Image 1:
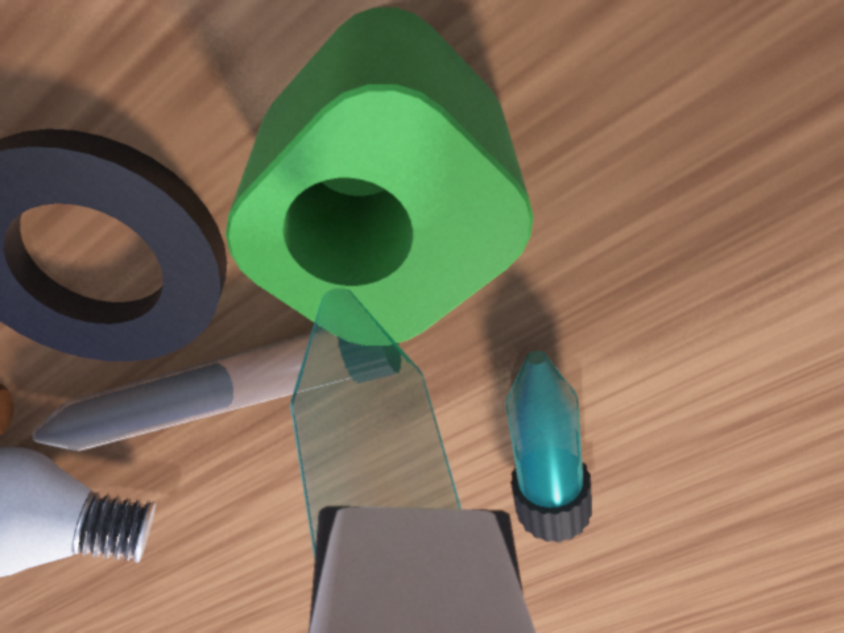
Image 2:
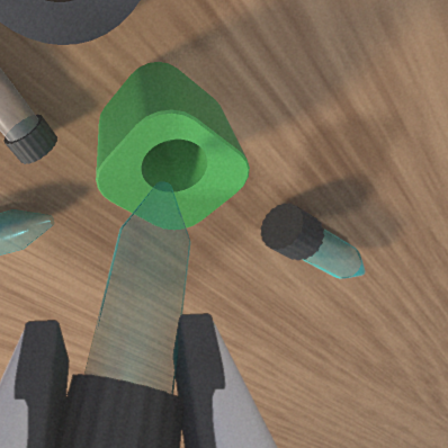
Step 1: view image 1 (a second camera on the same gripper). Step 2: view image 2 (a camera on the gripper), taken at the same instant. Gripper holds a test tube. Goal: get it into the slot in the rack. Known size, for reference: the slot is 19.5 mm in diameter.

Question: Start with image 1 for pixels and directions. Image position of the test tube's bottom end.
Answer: (337, 297)
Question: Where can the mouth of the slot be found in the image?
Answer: (348, 235)
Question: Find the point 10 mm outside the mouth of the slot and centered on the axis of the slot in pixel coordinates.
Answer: (344, 275)
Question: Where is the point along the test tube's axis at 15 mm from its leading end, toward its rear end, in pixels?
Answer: (357, 388)
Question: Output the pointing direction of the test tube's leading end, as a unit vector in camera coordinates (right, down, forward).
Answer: [-0.24, -0.81, 0.53]
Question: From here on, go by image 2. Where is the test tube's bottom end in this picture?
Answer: (163, 186)
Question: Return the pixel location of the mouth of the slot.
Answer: (174, 167)
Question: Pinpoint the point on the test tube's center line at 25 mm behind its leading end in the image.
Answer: (148, 273)
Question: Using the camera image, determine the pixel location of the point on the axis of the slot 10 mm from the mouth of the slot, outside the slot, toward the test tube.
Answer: (179, 189)
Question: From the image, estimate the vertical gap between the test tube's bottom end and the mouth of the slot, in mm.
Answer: 9.7
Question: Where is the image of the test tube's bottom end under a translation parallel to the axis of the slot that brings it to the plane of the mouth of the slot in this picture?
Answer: (160, 165)
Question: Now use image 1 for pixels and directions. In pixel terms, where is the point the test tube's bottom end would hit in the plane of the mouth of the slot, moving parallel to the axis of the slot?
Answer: (341, 257)
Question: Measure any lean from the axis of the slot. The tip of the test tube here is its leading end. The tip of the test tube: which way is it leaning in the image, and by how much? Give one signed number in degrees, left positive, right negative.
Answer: 15°
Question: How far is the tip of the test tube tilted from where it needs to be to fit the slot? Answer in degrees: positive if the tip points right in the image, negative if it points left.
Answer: -15°
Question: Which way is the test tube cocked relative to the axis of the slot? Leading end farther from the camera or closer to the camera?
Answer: closer
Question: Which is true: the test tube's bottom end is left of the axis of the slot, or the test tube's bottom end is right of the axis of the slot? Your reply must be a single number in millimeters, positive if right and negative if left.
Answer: -0.7
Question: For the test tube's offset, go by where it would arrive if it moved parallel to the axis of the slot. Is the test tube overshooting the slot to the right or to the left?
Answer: left
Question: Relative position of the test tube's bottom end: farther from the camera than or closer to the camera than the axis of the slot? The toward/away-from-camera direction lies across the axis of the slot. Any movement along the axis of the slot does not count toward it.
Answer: farther
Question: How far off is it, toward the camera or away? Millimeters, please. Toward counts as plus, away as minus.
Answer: -4.3 mm
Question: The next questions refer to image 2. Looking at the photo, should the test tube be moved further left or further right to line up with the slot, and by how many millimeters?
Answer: Further right, 3.9 mm
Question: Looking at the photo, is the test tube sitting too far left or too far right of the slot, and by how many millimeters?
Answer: Too far left, 3.9 mm
